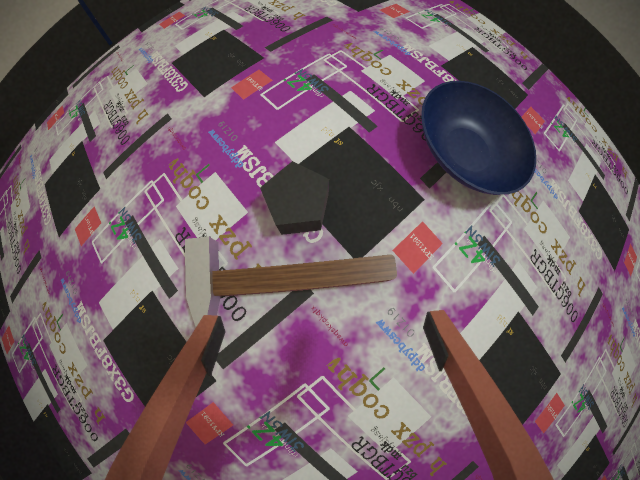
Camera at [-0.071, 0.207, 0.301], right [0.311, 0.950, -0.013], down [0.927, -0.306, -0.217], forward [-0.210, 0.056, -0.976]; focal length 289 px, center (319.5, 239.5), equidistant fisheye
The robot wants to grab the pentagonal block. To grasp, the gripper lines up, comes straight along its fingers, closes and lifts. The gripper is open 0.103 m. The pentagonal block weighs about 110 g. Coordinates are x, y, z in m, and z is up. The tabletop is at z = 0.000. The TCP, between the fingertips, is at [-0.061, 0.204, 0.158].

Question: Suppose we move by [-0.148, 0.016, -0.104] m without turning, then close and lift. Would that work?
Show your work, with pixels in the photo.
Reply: Open fingertips: [240, 163] and [344, 158]
Their height above the table: 0.054 m
Way in: clear.
Between the pads: nothing. They close 0.015 m short of it.
Answer: No.

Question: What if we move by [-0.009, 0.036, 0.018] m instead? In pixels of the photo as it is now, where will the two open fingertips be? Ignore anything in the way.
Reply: [278, 285] and [492, 276]

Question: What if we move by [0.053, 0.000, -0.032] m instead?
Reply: [267, 399] and [430, 391]
